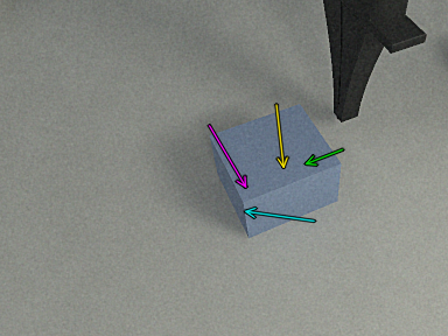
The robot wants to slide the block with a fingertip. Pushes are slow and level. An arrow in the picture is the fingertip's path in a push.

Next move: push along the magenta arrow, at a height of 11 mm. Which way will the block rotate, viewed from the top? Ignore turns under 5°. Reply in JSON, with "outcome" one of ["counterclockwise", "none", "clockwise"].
{"outcome": "counterclockwise"}
